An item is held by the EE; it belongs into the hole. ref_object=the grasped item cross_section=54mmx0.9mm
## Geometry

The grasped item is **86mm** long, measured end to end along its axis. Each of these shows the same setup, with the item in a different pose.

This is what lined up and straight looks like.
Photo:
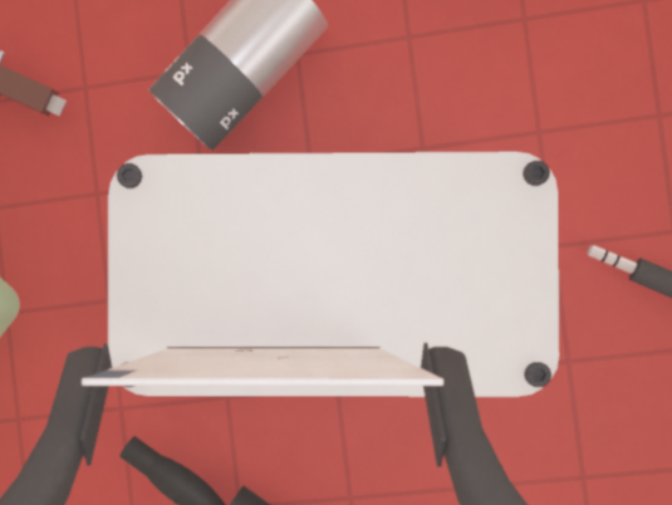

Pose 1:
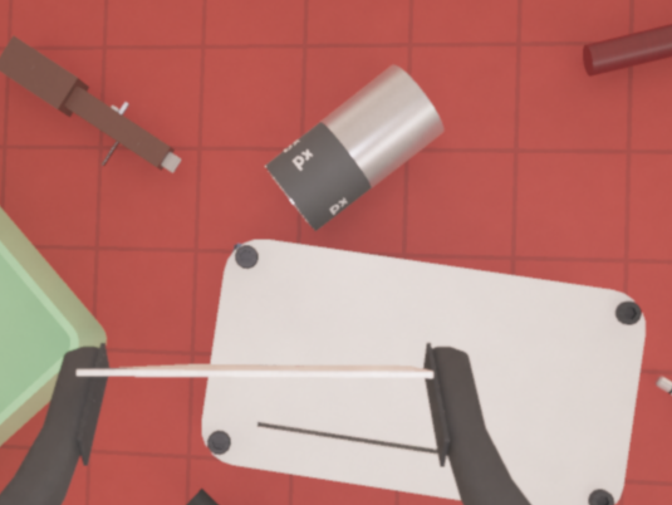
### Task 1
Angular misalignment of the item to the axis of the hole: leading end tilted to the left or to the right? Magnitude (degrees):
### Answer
Right, 6°

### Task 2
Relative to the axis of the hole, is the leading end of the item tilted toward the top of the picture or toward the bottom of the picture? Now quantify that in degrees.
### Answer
Down, 4°

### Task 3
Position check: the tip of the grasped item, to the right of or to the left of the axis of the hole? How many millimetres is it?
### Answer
Left, 15.3 mm

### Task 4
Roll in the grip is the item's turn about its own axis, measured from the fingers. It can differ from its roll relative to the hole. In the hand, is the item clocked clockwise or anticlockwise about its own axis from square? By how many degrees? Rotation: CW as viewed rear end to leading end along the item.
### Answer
0°

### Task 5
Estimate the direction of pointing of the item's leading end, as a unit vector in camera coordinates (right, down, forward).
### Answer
[0.13, 0.08, 0.99]

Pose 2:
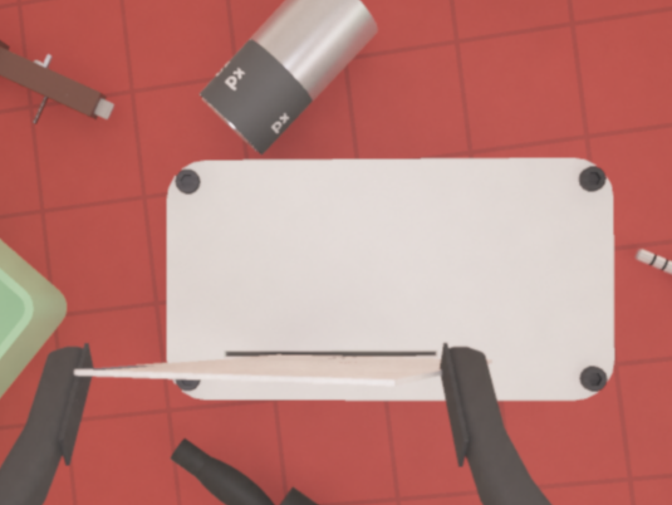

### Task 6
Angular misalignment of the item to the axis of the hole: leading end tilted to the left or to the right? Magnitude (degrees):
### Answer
Right, 22°

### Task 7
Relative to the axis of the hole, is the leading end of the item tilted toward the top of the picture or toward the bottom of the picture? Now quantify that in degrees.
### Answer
Down, 2°

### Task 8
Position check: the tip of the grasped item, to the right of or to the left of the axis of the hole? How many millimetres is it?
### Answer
Right, 11.5 mm

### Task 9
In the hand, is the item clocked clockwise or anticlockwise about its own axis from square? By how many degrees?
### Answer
0°

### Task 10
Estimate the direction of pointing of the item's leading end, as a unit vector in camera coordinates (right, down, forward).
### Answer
[0.41, 0.04, 0.91]

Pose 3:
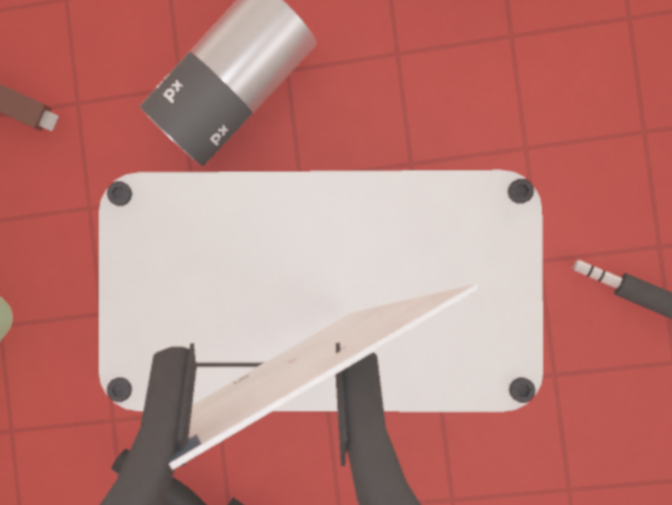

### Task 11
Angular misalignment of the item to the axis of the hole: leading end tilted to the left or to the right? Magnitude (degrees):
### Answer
Left, 9°

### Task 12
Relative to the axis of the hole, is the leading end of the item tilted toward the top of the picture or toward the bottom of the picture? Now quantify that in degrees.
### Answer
Down, 4°

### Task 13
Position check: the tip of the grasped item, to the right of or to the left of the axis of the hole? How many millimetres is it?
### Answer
Right, 0.2 mm

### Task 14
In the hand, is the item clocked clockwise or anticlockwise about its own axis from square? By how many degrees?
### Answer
Anticlockwise, 30°

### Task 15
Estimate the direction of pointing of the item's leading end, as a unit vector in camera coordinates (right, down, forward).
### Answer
[-0.12, 0.08, 0.99]

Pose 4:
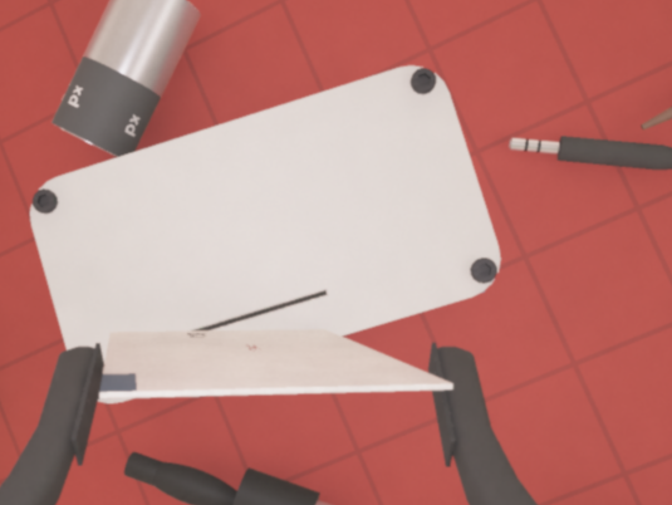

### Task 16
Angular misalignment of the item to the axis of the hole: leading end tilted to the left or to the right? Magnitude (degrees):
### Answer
Left, 14°

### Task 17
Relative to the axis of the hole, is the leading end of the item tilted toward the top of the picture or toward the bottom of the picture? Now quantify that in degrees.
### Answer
Up, 6°

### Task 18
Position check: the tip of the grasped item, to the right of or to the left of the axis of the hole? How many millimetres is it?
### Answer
Left, 0.7 mm

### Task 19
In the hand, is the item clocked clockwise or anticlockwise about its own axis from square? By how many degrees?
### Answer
0°

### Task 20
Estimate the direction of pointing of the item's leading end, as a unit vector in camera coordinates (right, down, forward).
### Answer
[-0.16, -0.05, 0.99]

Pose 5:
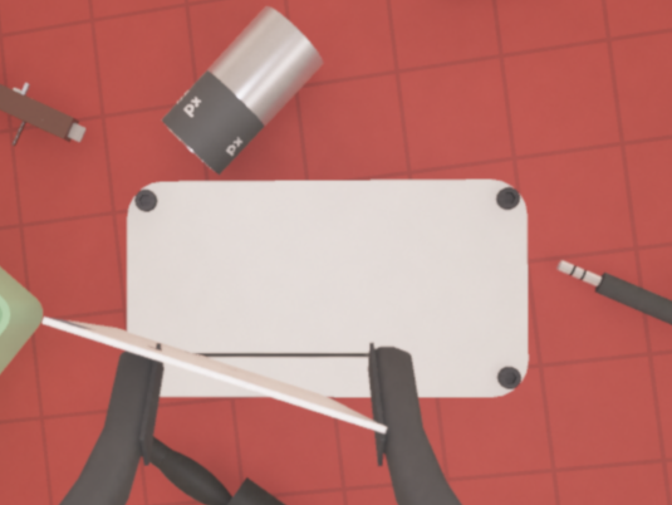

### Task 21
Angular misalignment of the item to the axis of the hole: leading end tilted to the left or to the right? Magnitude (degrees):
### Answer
Left, 5°

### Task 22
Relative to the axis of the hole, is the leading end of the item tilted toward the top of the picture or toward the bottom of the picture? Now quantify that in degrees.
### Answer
Down, 3°

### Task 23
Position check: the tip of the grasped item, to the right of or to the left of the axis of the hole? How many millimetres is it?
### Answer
Left, 13.4 mm

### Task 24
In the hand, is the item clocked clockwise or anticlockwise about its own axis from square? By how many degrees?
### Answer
Clockwise, 18°

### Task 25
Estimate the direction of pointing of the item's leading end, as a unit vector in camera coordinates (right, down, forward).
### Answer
[-0.05, 0.06, 1.00]

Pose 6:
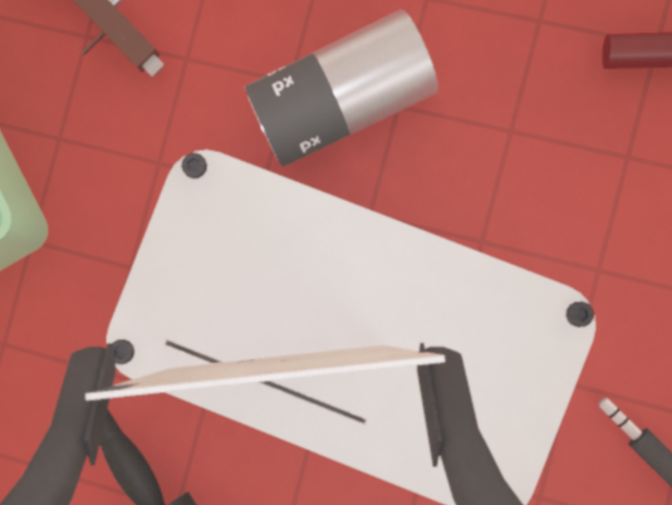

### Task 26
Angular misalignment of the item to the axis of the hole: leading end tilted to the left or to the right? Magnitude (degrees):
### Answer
Left, 1°

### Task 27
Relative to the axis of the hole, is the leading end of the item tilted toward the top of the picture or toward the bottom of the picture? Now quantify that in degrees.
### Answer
Down, 2°

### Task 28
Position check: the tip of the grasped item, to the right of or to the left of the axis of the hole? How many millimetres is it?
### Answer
Right, 2.9 mm

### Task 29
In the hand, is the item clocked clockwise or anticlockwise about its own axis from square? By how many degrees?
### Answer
Anticlockwise, 6°

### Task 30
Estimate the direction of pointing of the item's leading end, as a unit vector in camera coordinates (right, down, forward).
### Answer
[0.04, 0.05, 1.00]

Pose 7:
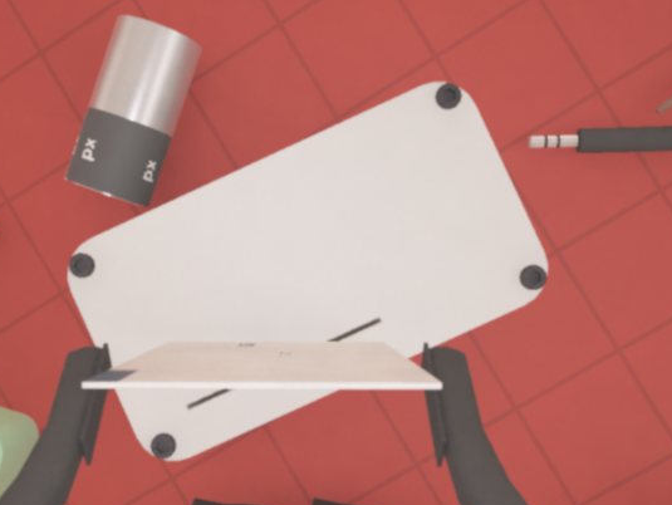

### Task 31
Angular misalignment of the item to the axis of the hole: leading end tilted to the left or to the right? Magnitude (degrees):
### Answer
Right, 1°

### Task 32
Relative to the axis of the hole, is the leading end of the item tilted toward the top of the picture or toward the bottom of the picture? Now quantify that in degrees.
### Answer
Up, 2°

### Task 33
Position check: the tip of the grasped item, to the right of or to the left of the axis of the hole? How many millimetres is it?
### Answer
Left, 2.0 mm

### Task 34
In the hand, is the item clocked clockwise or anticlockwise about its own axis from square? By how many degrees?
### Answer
0°

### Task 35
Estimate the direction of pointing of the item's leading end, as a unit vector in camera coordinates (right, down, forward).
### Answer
[0.04, -0.01, 1.00]
